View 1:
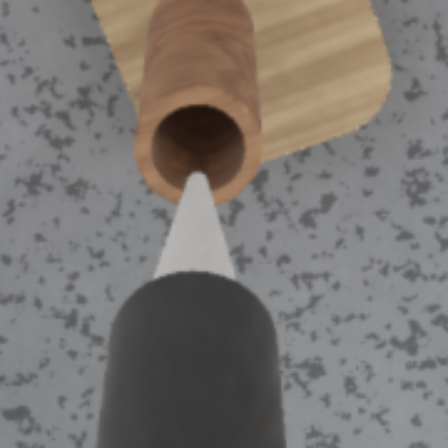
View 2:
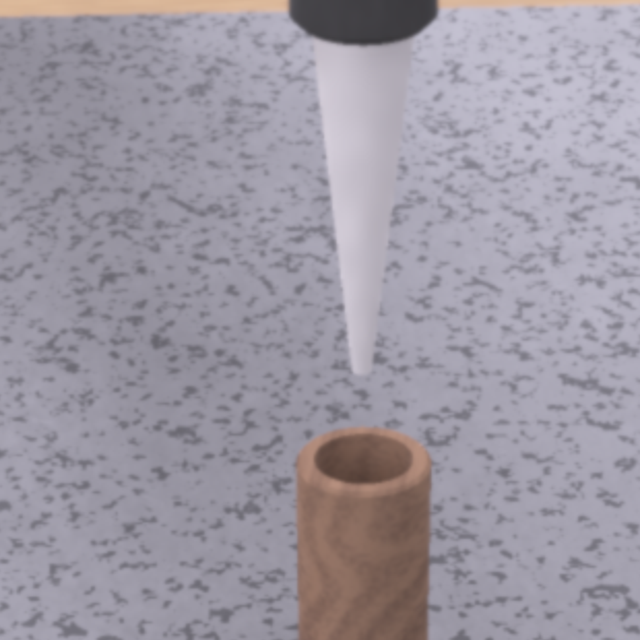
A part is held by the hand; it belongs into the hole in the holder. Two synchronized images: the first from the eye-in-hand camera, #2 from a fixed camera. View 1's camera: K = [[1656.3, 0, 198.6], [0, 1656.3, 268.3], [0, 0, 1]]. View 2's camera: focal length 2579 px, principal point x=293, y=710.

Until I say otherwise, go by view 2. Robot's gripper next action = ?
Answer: It's lined up and straight, so slide it straight in.
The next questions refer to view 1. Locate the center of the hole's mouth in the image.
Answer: x=198, y=149
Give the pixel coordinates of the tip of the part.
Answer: x=197, y=181
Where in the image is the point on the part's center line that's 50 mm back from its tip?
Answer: x=191, y=428
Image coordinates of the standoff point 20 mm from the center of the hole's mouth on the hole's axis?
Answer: x=196, y=221
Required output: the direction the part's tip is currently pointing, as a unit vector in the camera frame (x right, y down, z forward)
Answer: [0.01, -0.41, 0.91]
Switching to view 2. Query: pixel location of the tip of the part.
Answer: x=361, y=370
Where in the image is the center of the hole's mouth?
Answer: x=363, y=458
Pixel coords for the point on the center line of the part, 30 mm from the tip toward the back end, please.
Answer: x=363, y=83
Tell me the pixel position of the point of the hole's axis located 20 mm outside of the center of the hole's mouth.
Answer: x=364, y=280
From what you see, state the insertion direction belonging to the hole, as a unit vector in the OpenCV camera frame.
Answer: [0.01, 0.81, 0.59]
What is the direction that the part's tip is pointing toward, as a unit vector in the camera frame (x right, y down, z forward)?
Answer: [0.01, 0.81, 0.59]
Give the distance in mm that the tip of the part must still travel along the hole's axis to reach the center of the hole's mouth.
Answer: 10.0 mm
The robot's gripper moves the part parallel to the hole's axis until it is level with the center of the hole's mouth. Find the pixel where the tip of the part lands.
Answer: x=361, y=458
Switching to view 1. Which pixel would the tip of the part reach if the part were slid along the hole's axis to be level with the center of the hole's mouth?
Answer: x=198, y=147
